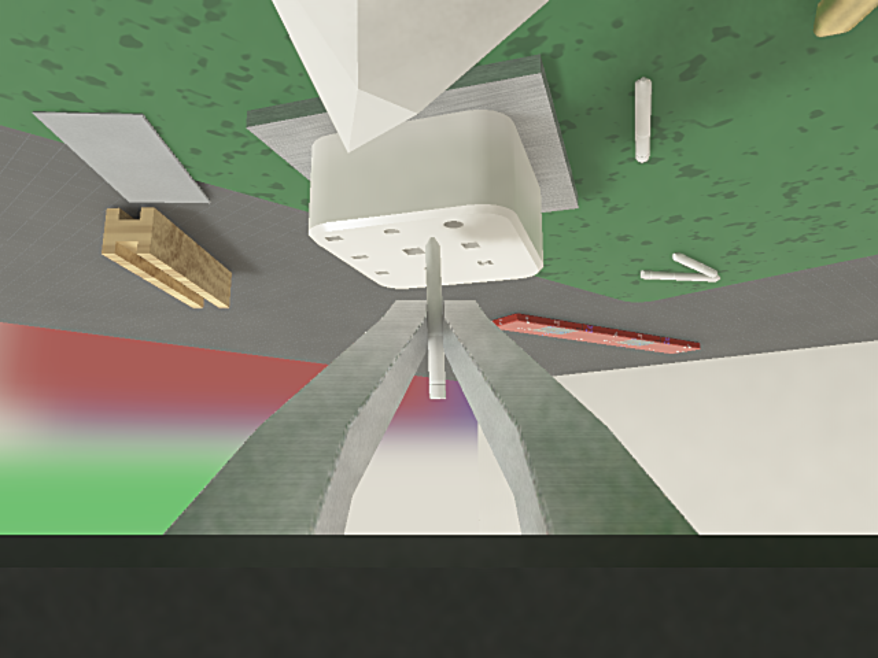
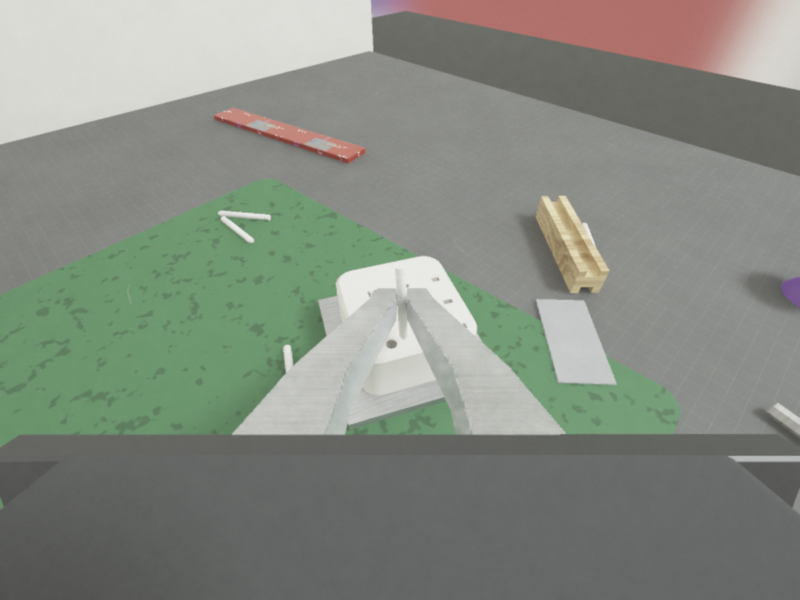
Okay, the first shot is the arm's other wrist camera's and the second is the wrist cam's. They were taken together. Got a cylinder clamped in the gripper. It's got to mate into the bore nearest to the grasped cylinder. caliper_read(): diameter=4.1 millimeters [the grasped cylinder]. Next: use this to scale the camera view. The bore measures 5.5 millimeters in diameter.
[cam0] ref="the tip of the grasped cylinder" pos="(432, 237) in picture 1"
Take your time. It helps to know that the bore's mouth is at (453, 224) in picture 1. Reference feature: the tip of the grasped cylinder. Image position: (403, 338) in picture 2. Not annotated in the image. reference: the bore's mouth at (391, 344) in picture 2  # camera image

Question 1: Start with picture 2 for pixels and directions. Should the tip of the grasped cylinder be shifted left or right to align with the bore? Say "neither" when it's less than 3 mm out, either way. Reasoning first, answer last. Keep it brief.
Tip at (403, 338), bore at (391, 344)
Gap along the axis ≈ 3.6 mm
Pushed straight in, it lands at (403, 343)
Its miss has a component of 12.2 px right
Scale that way ≈ 2.13 px/mm
Offset = 12.2 / 2.13 = 5.7 mm
So: Left

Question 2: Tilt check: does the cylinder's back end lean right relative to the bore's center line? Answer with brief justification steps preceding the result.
Tip at (403, 338)
30 mm back along its center line: (401, 291)
If it were straight, that would be at (403, 292)
The difference has a component of 2.4 px left
At about 2.43 px/mm, that's 2.4 / 2.43 = 1.0 mm
Its back end leans asin(1.0 / 30) = 2° that way, so its tip points right
So: No
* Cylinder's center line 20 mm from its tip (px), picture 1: (434, 309)
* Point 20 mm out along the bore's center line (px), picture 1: (453, 295)
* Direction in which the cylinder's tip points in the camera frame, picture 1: [-0.03, -0.98, 0.18]
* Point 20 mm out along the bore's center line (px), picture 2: (390, 315)
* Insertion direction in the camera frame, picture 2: [0.00, 0.70, 0.72]
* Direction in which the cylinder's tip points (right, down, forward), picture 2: [0.03, 0.72, 0.69]
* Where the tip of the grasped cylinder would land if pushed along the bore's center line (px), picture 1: (432, 224)
